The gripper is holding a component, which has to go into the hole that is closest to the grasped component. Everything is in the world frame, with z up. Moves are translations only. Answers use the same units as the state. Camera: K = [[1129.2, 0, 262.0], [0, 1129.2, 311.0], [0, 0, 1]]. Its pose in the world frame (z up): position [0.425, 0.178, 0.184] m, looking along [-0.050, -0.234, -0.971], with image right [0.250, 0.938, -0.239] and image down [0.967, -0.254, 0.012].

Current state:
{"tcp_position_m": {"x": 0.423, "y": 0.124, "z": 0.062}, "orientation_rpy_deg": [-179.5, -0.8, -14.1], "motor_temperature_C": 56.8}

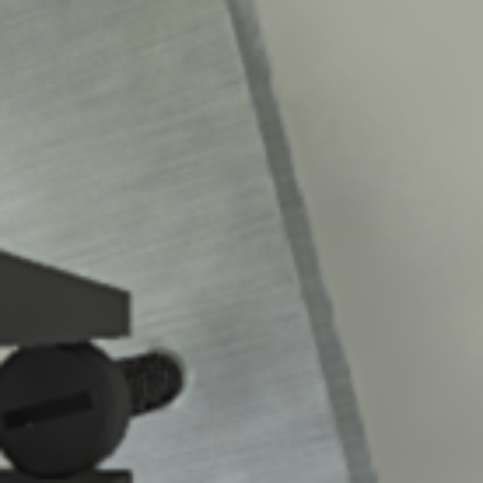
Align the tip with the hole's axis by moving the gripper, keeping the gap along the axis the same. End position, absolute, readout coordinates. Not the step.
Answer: {"x": 0.422, "y": 0.121, "z": 0.062}
